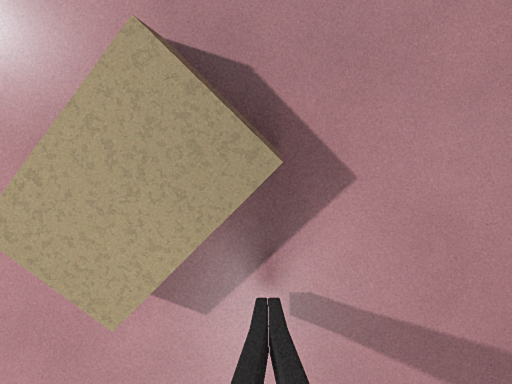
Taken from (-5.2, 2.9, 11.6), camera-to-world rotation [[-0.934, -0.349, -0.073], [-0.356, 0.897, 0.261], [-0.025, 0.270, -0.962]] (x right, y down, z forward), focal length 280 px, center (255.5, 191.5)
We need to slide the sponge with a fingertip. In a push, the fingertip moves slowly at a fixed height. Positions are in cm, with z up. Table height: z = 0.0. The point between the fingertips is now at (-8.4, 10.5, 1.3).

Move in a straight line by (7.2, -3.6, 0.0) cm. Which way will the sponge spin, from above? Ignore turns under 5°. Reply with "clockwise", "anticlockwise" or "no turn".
no turn
